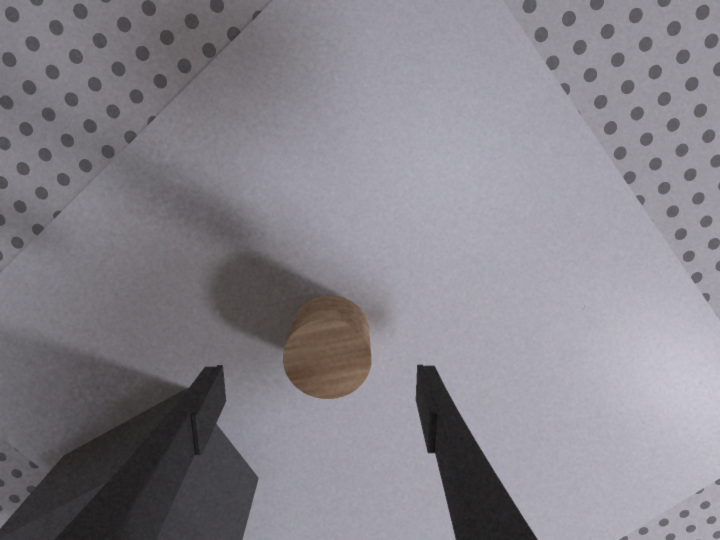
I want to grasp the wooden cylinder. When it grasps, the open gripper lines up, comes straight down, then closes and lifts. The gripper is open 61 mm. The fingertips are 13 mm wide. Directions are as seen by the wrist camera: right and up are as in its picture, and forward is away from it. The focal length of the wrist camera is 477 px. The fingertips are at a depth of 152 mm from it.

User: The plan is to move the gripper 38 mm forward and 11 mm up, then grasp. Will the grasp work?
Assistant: Yes.

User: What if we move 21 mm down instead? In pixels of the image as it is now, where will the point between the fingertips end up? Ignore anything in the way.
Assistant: (320, 448)

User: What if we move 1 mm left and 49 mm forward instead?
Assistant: (329, 354)

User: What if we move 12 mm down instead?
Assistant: (320, 419)
